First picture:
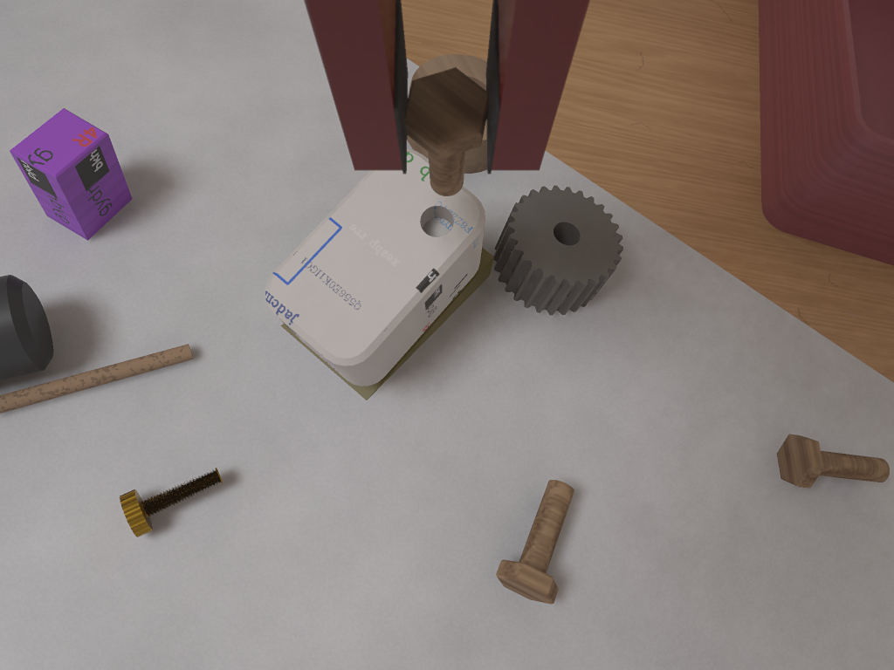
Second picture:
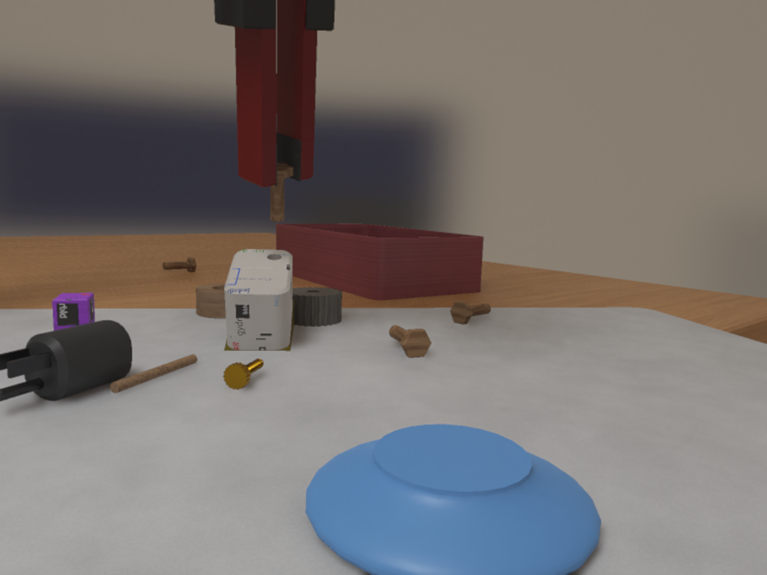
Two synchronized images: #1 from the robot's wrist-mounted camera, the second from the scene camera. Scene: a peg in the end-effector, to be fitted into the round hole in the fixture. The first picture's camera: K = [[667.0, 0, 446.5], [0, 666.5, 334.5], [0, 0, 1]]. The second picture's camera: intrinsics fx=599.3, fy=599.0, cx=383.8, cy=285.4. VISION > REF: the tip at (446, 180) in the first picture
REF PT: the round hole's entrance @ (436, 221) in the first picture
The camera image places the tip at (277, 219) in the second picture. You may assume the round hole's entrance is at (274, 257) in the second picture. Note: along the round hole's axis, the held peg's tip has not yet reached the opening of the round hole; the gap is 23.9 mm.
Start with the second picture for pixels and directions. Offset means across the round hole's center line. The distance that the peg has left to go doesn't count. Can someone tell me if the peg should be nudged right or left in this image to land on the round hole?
It should be nudged left.

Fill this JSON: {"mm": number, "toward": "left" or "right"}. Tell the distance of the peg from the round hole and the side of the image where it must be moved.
{"mm": 2, "toward": "left"}

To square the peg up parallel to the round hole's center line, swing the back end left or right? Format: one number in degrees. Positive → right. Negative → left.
-1

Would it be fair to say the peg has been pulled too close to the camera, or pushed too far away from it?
pushed

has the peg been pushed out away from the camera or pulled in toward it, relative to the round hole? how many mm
pushed out away from the camera, 2 mm

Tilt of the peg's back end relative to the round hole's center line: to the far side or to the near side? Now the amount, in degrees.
0°
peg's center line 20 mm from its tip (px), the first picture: (446, 139)
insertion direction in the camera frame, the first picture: [0.01, 0.23, 0.97]
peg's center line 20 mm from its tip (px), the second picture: (277, 187)
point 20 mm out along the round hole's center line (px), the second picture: (274, 226)
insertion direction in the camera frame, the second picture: [-0.07, 0.90, 0.43]
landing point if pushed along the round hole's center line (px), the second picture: (277, 255)
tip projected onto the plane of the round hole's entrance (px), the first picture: (447, 219)
